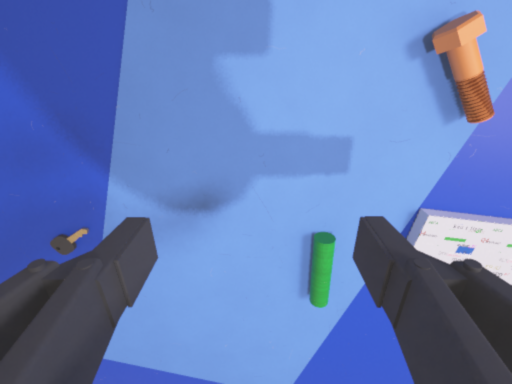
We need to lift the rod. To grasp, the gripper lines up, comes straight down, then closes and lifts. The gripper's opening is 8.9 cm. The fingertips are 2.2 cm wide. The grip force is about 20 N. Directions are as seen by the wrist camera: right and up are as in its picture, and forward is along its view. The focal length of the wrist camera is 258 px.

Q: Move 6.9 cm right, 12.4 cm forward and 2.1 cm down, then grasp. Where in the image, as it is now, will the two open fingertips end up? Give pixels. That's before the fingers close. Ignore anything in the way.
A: (281, 236) and (378, 236)

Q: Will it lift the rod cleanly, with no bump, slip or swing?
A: Yes

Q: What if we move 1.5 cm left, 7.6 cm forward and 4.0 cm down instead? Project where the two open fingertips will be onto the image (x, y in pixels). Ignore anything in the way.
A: (173, 274) and (294, 274)

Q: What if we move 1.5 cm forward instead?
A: (166, 232) and (343, 232)

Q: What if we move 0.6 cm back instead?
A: (148, 240) and (361, 240)

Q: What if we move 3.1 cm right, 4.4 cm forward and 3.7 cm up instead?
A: (232, 165) and (378, 164)

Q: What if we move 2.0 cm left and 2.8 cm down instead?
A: (109, 301) and (310, 302)

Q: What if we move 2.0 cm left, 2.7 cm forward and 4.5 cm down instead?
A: (136, 311) and (298, 311)

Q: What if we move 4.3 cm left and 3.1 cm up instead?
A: (57, 167) and (257, 166)

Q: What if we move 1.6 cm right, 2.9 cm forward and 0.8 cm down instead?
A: (204, 242) and (365, 242)
